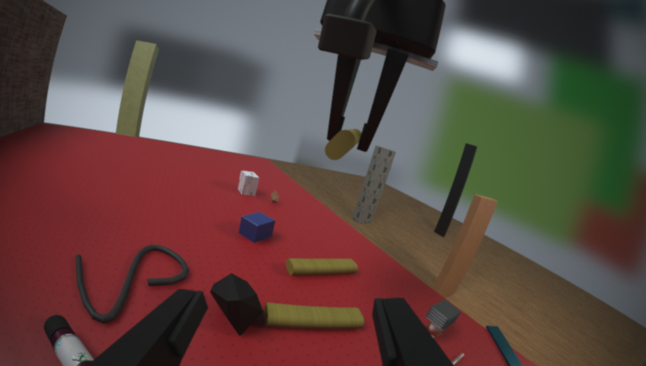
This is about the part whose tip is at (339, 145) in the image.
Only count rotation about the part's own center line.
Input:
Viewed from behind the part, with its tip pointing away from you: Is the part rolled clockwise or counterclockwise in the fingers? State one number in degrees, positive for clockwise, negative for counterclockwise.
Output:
-28

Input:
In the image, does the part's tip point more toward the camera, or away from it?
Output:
toward
